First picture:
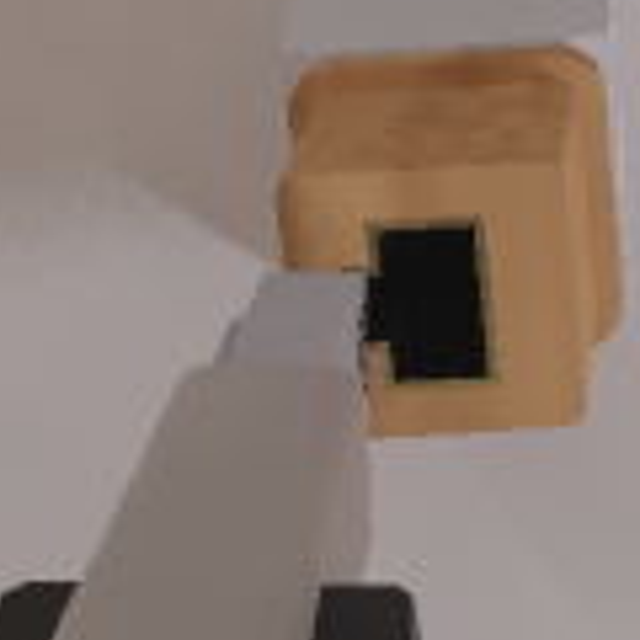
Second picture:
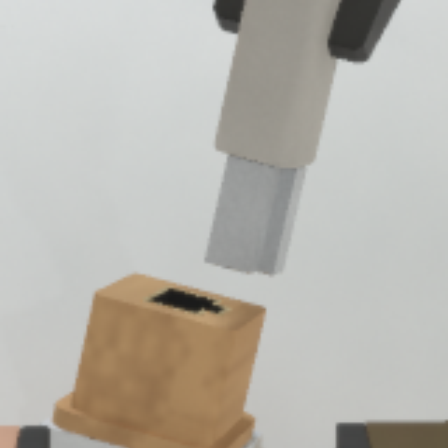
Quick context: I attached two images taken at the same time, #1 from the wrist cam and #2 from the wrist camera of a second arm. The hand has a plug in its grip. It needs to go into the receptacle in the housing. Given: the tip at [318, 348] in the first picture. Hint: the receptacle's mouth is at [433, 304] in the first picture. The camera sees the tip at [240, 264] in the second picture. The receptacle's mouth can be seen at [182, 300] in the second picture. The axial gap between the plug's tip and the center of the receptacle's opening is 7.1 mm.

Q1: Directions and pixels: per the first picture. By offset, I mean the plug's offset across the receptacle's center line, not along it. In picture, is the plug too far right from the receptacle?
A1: No
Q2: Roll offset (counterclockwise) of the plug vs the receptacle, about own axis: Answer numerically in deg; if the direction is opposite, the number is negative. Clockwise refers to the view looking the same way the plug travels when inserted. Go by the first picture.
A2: -5
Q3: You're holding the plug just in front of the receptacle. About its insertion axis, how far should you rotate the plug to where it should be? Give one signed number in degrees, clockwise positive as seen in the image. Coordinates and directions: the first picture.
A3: -5°
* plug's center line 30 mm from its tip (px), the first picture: [222, 606]
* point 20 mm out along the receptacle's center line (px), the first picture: [394, 449]
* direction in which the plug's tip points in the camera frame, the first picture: [-0.02, -0.31, 0.95]
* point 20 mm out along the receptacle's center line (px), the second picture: [214, 159]
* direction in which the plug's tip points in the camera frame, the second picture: [-0.21, 0.97, 0.13]
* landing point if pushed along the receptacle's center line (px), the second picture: [228, 314]
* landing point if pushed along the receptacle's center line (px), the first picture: [335, 301]
